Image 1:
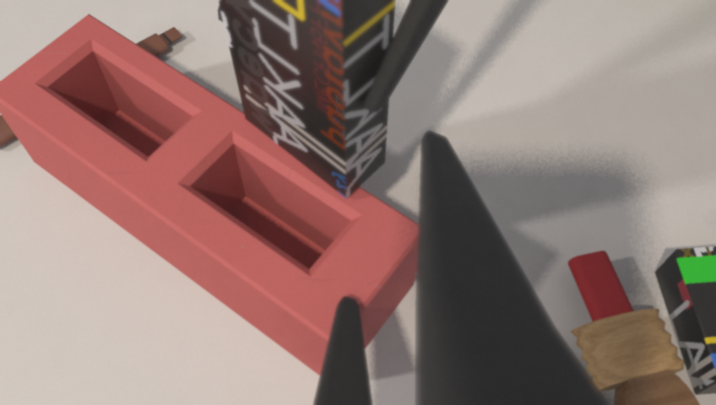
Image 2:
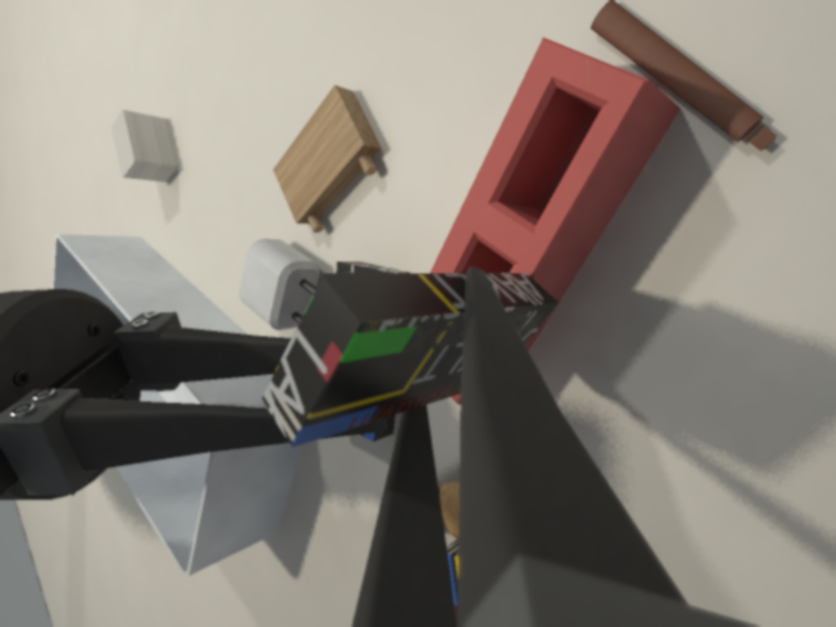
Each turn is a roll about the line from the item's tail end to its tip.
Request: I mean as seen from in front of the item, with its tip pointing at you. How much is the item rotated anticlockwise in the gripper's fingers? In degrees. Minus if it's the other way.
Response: 6

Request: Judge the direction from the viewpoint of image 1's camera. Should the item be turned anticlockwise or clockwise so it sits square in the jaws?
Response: Anticlockwise
